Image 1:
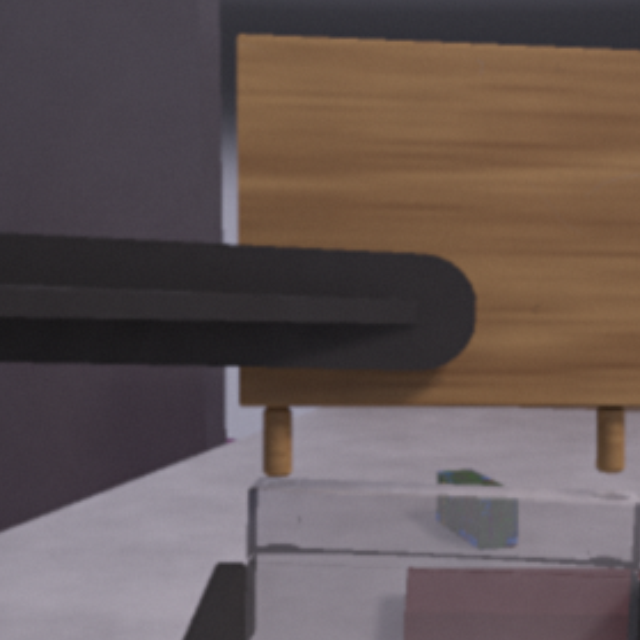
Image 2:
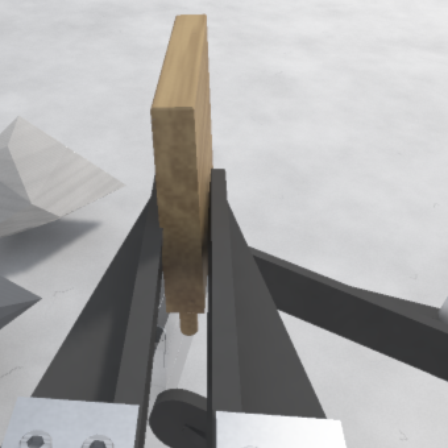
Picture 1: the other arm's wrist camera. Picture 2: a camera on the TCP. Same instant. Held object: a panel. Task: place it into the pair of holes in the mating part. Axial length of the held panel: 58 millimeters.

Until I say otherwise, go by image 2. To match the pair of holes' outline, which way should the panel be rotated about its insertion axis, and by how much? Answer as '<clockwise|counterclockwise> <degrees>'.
clockwise 9.4

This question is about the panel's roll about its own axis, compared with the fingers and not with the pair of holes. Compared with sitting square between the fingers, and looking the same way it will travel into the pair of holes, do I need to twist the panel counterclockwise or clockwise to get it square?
counterclockwise

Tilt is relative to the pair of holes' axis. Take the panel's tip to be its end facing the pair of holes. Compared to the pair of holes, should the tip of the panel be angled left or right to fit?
Left.

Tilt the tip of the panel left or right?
Left

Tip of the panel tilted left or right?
Right

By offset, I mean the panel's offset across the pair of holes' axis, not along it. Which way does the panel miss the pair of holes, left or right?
right

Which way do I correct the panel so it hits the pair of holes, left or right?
left

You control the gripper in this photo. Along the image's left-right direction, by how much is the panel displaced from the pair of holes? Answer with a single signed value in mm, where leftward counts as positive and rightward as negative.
-4.1 mm

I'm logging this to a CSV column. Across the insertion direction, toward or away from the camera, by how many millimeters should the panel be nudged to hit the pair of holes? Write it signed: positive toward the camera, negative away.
-0.7
